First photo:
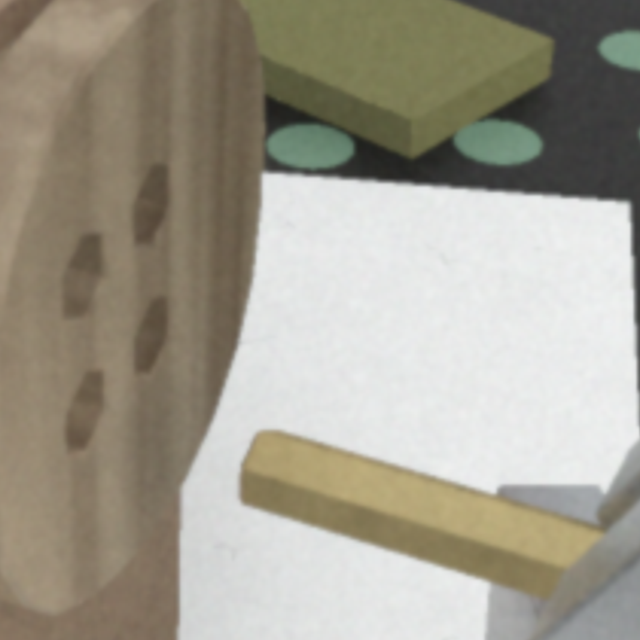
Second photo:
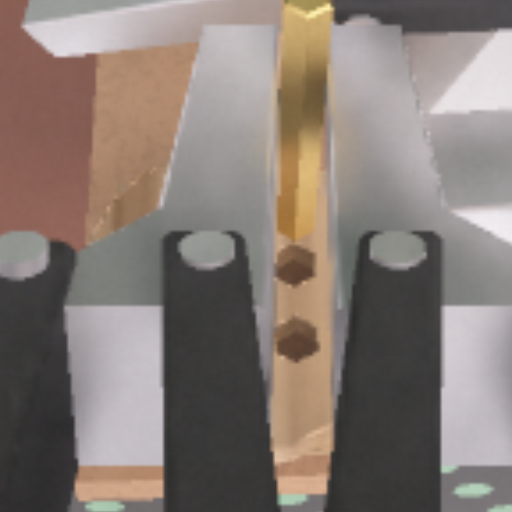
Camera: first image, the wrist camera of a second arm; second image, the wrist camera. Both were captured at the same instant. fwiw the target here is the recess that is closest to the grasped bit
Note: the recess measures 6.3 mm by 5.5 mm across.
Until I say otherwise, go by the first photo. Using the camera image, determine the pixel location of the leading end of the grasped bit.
(254, 464)
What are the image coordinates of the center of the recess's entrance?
(87, 412)
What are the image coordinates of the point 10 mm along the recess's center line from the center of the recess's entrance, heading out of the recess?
(228, 455)
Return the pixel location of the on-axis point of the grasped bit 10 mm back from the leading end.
(402, 510)
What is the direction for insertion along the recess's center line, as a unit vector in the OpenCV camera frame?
[-0.90, -0.28, 0.35]
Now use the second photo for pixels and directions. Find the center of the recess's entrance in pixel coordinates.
(293, 263)
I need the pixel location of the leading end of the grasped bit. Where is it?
(294, 222)
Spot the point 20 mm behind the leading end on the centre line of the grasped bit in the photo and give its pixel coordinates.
(299, 144)
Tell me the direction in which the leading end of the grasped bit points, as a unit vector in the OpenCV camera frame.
[-0.03, 0.57, 0.82]
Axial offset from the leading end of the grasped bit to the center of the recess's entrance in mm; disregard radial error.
11.9 mm
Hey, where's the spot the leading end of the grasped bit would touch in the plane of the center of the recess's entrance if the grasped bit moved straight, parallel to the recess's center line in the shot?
(294, 263)
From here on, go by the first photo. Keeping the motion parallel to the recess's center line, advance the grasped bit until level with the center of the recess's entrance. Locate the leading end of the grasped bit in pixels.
(86, 413)
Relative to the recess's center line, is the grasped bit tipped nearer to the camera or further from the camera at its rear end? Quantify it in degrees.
2° nearer
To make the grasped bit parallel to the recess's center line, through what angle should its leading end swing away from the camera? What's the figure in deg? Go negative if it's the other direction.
-2
